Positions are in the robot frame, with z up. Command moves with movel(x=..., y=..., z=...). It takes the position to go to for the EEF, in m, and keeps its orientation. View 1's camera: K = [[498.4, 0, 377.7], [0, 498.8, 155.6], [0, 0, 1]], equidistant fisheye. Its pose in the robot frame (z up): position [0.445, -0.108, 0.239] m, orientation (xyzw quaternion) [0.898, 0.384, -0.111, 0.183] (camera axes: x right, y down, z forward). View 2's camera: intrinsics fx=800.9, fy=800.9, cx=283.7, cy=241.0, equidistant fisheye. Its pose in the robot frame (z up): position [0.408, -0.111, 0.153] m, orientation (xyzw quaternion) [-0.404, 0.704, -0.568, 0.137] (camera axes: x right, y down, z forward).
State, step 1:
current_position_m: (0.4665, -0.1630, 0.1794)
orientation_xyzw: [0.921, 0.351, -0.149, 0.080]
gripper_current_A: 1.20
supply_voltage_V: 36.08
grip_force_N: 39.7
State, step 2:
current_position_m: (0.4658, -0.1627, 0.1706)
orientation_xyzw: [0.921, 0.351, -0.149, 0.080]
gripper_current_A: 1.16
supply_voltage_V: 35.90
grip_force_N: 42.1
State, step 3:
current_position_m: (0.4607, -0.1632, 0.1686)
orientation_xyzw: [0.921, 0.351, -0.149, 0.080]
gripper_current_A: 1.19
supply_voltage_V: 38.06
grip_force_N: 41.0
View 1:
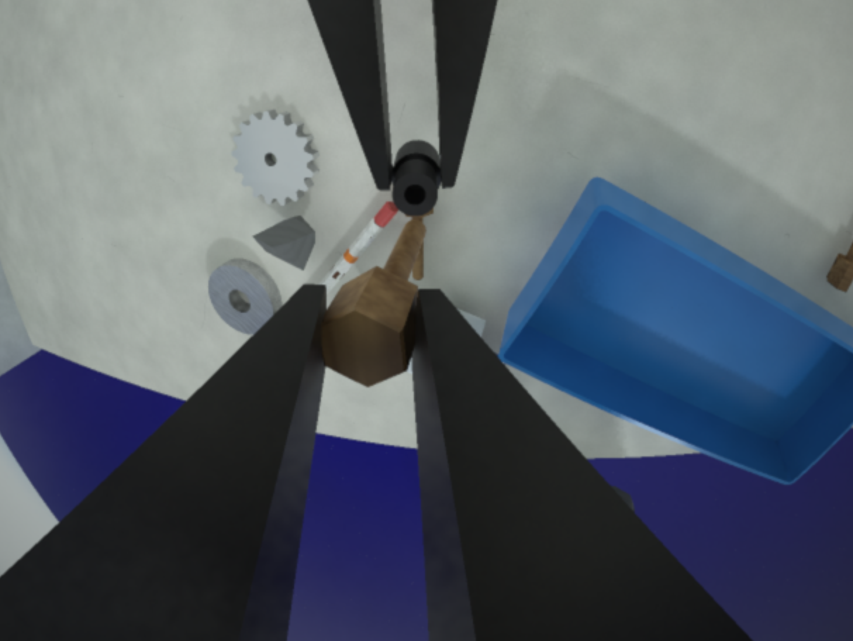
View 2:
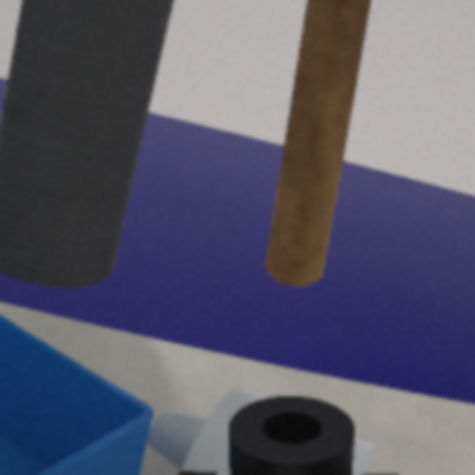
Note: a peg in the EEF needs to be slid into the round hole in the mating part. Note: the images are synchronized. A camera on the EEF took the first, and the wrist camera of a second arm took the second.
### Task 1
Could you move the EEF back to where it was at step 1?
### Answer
movel(x=0.4665, y=-0.1630, z=0.1794)

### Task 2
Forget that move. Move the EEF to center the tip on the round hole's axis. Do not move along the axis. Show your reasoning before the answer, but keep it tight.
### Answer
Now at (0.4607, -0.1632, 0.1686)
Move by (-0.0036, 0.0029, 0.0000)
x: 0.4607 - 0.0036 = 0.4571
y: -0.1632 + 0.0029 = -0.1603
z: 0.1686 + 0.0000 = 0.1686
Answer: movel(x=0.4571, y=-0.1603, z=0.1686)
